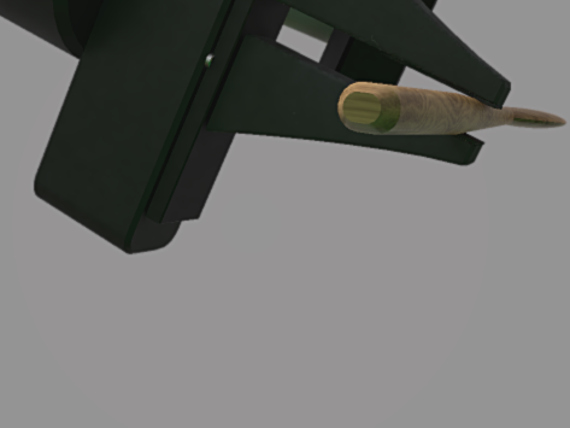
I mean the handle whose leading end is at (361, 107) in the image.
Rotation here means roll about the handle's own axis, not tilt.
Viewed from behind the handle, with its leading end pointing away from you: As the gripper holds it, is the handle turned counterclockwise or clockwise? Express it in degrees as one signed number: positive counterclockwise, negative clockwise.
-18
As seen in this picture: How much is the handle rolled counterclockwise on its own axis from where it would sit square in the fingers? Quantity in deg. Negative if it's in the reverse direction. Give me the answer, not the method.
18
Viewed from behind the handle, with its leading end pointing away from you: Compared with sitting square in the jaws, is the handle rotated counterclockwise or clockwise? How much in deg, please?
18° clockwise
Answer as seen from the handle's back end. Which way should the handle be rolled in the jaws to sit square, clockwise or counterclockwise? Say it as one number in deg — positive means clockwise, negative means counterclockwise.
-18
